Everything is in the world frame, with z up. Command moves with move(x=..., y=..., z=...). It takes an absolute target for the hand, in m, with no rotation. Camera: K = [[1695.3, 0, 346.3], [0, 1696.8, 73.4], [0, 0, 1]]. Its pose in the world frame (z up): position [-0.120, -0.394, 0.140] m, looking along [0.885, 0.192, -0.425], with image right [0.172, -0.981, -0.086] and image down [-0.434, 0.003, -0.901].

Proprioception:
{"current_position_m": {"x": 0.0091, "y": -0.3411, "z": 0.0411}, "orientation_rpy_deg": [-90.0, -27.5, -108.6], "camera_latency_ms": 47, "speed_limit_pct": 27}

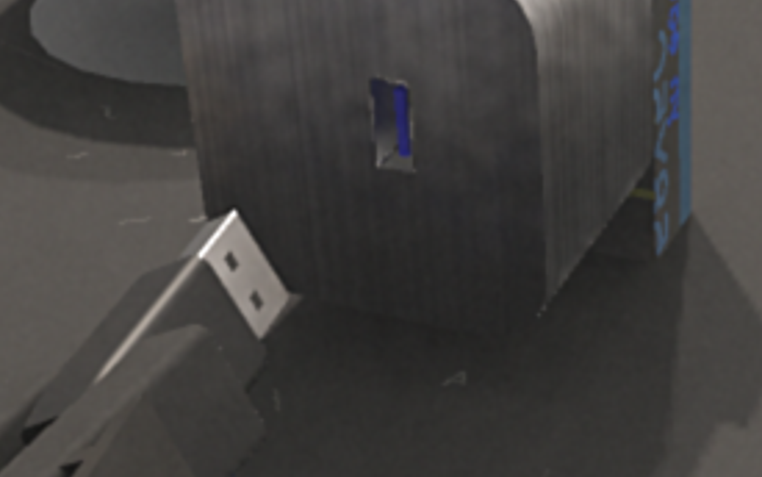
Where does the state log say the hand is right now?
{"x": 0.0091, "y": -0.3411, "z": 0.0411}
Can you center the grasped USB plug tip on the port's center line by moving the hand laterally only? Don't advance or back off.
move(x=0.0090, y=-0.3414, z=0.0411)
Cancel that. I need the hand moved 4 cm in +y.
move(x=0.0091, y=-0.3011, z=0.0411)
